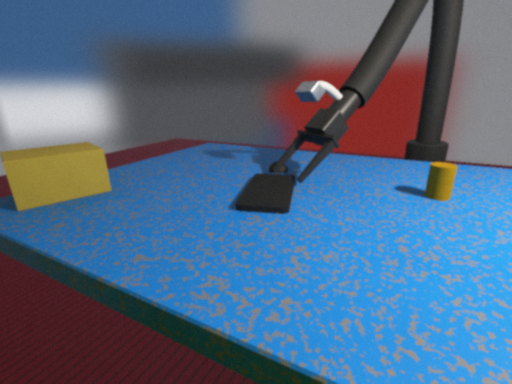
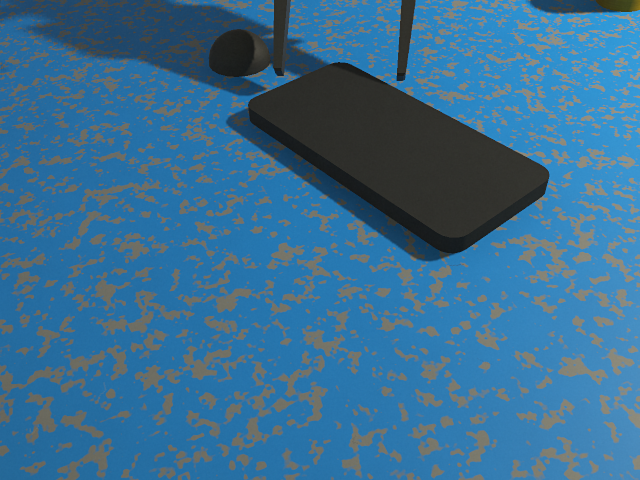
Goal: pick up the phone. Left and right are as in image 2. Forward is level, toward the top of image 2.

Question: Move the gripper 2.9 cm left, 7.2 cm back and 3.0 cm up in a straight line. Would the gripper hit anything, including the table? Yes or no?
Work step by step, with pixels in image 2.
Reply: Path of the gripper's tip: (339, 75) to (278, 96)
Height above the table: 1.0 cm to 4.1 cm
Nothing is in the way.
Answer: No
